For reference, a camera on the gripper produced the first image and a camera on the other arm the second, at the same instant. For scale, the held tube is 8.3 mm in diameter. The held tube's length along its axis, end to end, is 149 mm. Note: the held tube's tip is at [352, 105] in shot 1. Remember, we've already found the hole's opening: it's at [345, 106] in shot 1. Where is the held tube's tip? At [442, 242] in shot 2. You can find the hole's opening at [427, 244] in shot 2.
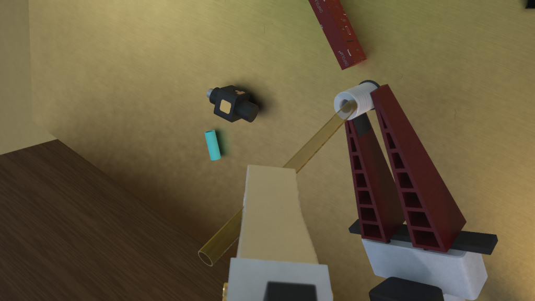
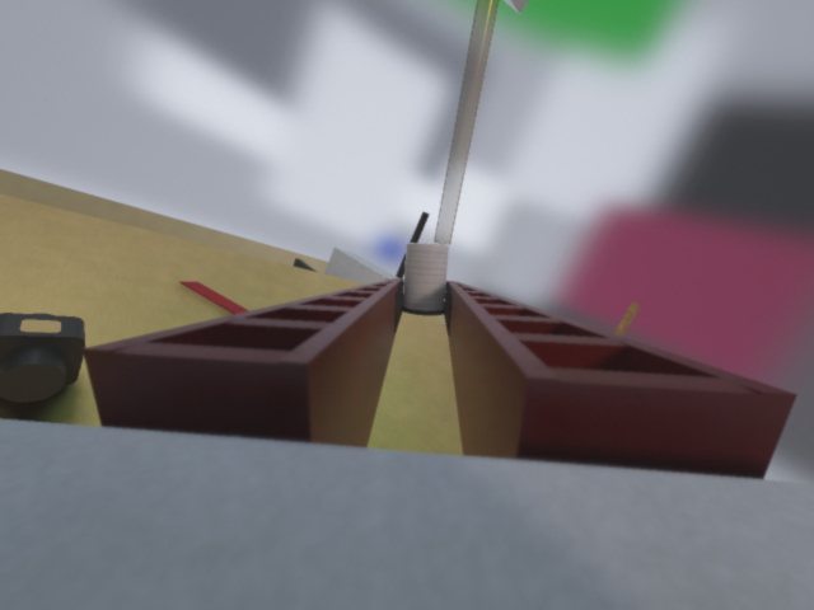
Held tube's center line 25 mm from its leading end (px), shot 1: [336, 121]
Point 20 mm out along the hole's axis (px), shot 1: [328, 114]
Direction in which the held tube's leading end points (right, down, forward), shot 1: [0.57, -0.51, 0.64]
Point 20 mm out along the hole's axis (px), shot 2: [430, 201]
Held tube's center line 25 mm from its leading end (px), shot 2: [452, 188]
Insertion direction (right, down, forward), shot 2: [-0.06, 0.98, 0.17]
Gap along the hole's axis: 1.1 mm
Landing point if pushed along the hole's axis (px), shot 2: [441, 245]
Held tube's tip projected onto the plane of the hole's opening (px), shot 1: [353, 104]
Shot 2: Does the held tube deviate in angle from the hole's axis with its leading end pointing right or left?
Left
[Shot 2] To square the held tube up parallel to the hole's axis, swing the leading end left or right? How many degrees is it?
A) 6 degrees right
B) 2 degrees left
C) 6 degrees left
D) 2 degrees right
A
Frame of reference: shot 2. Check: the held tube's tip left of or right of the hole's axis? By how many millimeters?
6.9 mm right
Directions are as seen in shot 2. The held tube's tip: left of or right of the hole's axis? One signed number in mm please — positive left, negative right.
-6.9
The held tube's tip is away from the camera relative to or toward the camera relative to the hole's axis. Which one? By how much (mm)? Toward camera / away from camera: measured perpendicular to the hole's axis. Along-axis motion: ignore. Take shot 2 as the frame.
0.1 mm toward
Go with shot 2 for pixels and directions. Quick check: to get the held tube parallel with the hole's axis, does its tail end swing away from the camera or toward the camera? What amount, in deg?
11 degrees away
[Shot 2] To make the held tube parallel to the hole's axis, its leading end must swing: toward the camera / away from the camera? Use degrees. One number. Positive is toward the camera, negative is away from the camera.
11
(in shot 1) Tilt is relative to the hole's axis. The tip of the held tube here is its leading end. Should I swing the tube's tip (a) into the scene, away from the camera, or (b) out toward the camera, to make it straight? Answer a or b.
b
